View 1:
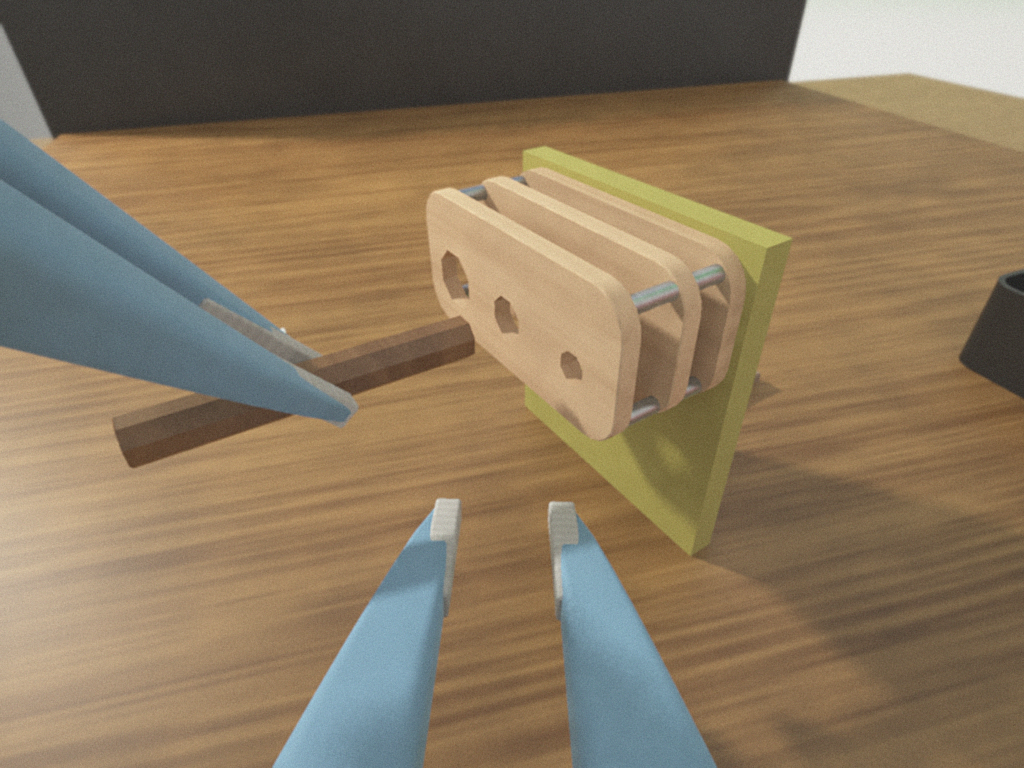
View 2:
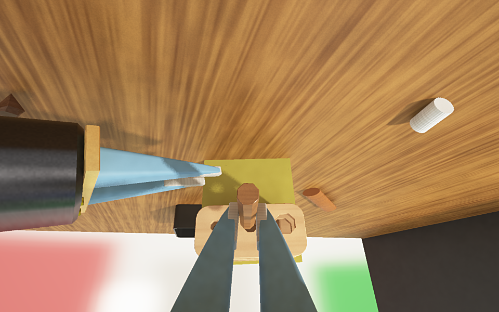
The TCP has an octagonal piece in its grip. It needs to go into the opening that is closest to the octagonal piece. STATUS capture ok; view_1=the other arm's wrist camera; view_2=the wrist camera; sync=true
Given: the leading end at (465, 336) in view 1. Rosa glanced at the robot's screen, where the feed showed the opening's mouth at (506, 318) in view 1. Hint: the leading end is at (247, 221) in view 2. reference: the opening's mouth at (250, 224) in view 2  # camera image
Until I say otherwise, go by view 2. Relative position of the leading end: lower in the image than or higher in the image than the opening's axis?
lower
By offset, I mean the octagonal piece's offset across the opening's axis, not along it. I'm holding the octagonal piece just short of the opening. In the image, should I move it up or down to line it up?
up
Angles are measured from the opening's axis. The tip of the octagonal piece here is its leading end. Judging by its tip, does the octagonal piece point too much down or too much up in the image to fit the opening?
up
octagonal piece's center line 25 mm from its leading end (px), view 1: (381, 362)
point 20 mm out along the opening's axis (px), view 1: (445, 339)
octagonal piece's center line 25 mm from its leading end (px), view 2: (247, 216)
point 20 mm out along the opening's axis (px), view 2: (250, 219)
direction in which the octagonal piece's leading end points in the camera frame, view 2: [-0.01, 0.42, 0.91]
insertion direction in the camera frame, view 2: [-0.01, 0.45, 0.89]
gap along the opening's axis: 15.3 mm
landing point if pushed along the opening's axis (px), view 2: (247, 225)
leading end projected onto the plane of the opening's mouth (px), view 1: (511, 320)
